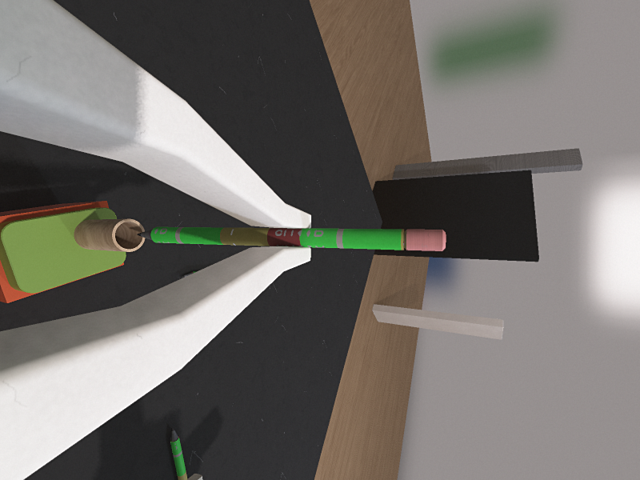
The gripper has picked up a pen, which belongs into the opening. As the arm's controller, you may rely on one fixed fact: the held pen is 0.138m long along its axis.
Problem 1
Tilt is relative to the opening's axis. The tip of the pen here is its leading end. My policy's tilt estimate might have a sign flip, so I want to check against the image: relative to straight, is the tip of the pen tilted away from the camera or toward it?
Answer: The tip is tilted toward the camera.
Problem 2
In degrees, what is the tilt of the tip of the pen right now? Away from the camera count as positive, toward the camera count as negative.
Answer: -10°
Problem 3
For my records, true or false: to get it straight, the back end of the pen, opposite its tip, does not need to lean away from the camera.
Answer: True
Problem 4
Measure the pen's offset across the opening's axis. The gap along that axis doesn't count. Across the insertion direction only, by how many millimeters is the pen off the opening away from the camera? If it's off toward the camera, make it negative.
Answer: +2.2 mm
